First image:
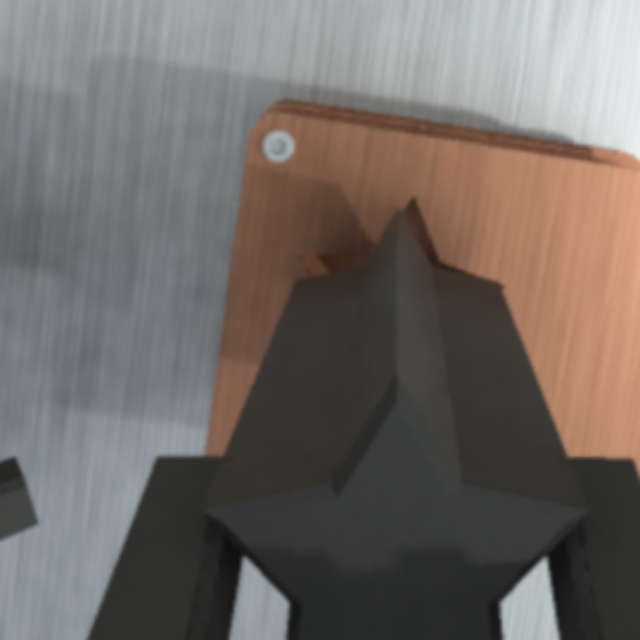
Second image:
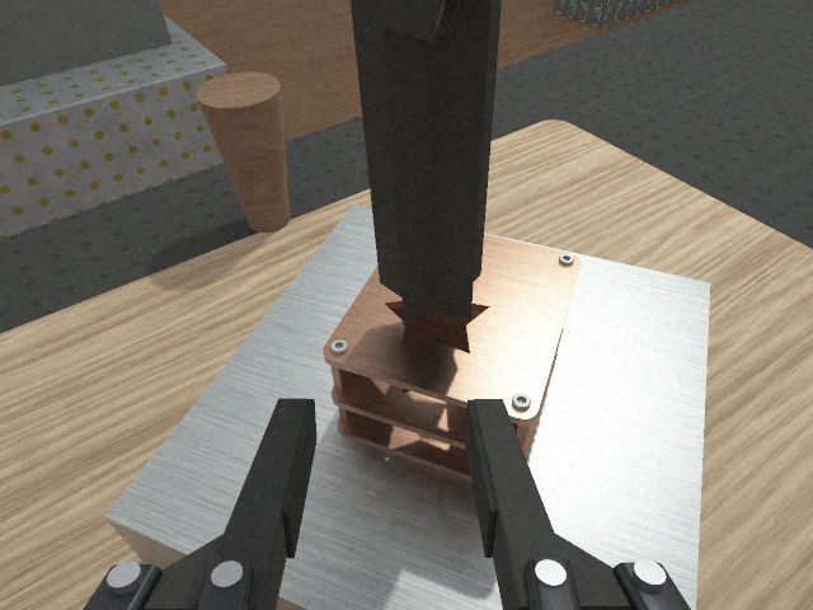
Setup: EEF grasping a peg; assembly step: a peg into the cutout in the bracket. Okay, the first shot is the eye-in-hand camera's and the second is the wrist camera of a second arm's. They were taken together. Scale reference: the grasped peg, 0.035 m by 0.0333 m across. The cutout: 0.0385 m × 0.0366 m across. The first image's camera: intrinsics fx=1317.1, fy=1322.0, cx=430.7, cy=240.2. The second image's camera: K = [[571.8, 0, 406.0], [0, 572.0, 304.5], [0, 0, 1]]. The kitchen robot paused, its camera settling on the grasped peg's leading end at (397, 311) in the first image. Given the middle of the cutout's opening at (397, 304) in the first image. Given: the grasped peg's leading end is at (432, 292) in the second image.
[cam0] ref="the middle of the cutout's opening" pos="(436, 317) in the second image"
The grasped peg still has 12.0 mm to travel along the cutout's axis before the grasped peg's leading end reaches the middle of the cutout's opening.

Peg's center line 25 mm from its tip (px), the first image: (396, 346)
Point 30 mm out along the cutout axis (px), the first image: (404, 344)
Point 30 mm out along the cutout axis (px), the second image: (437, 251)
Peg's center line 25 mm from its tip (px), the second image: (431, 235)
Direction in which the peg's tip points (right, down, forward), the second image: [0.04, 0.68, 0.73]
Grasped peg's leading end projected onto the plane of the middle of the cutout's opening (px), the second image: (432, 317)
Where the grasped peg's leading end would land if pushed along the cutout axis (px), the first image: (394, 297)
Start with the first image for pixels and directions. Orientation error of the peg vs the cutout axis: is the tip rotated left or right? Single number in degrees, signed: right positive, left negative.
+2
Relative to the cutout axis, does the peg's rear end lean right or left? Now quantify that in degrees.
2° left
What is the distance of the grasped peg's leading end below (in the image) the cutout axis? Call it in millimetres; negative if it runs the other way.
-1.4
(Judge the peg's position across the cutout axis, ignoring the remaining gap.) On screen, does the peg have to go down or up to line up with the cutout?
Down
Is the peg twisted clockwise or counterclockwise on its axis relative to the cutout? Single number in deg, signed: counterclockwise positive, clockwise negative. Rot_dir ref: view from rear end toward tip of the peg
+8
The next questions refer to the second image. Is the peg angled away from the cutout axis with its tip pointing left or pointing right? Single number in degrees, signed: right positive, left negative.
+1
